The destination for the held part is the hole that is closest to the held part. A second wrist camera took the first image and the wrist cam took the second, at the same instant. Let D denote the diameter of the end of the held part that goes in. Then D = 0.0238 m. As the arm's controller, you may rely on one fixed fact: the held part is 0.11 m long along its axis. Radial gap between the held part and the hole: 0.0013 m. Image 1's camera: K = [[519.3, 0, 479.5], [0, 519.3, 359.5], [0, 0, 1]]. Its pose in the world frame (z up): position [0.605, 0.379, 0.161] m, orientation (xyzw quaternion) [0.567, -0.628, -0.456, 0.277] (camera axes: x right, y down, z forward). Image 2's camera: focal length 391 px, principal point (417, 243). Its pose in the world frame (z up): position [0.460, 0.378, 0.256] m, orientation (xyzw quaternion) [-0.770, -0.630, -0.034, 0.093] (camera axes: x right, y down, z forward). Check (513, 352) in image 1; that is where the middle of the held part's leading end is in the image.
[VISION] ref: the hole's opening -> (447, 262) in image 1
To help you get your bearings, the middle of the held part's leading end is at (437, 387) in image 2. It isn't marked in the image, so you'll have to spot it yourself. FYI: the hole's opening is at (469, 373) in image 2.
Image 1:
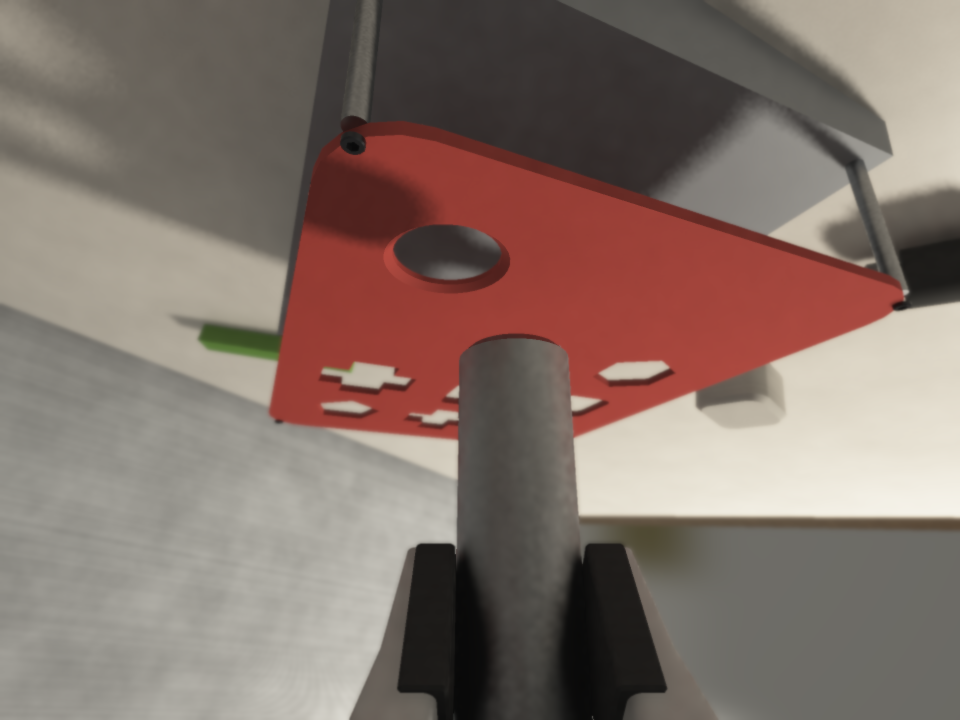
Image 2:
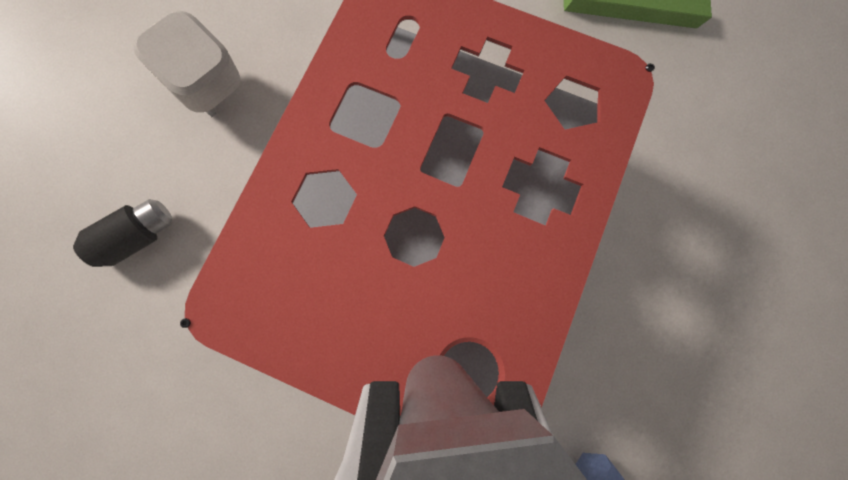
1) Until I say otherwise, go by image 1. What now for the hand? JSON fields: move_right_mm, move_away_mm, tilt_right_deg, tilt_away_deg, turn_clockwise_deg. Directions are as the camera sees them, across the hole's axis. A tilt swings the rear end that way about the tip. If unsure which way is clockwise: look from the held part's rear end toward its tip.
{"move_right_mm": -15.2, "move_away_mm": 1.8, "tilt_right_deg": 0, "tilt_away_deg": 0, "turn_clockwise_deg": 0}
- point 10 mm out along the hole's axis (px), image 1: (446, 299)
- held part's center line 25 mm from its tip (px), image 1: (516, 465)
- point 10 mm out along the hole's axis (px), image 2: (473, 376)
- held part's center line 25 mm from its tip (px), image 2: (441, 402)
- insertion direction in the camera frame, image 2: [0.00, 0.18, 0.98]
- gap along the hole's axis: 24.0 mm
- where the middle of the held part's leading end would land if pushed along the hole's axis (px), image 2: (434, 377)
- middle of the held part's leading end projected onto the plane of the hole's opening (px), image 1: (510, 258)
